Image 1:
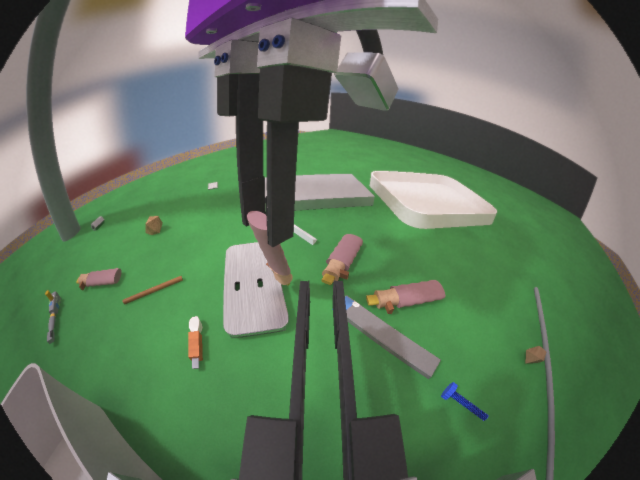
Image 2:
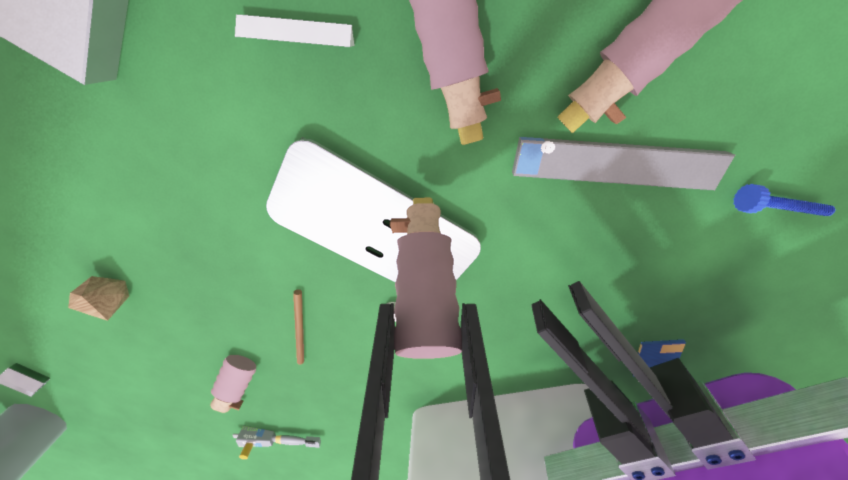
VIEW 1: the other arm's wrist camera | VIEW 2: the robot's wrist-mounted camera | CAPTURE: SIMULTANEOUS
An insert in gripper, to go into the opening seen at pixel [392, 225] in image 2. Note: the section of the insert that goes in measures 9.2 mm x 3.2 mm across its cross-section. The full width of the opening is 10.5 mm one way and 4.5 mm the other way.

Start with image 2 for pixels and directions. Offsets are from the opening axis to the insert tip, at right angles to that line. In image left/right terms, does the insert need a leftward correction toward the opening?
Yes
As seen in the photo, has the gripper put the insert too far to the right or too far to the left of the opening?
It has put it too far to the right.
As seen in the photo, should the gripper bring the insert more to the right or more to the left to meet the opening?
It should bring it more to the left.
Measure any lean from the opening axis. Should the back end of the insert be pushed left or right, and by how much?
Left, 8°
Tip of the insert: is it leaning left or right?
Left.
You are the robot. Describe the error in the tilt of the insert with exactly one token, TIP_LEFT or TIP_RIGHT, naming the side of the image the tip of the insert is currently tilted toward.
TIP_LEFT
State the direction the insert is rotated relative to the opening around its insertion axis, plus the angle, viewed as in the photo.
counterclockwise, 32°
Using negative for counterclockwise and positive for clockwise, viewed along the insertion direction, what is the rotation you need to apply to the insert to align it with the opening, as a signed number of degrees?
+32°
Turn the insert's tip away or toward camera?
away
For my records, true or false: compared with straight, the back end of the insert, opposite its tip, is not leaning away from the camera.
False
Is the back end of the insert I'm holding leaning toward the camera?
No.
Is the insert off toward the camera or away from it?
toward
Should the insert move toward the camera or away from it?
away
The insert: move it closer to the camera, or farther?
Farther
